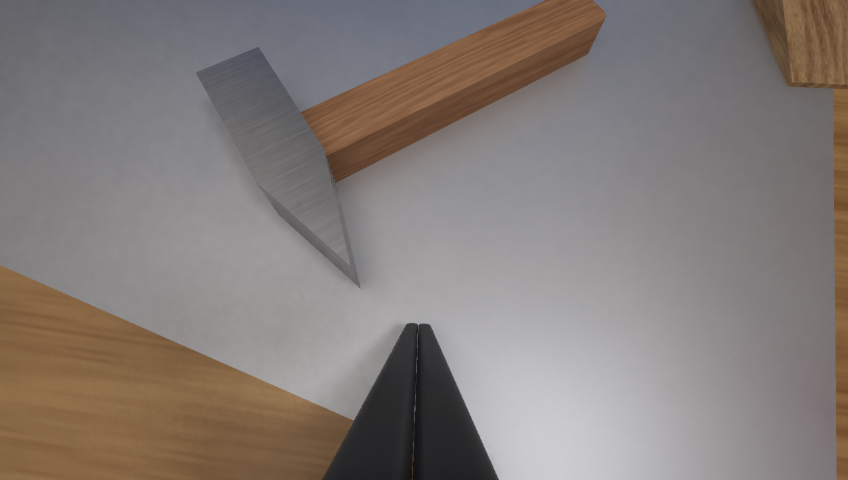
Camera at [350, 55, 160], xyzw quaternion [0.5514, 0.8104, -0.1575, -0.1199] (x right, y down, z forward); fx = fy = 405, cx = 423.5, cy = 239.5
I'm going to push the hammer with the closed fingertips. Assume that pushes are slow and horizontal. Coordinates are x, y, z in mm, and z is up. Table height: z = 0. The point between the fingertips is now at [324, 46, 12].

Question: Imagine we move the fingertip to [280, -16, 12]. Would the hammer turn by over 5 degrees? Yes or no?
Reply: Yes
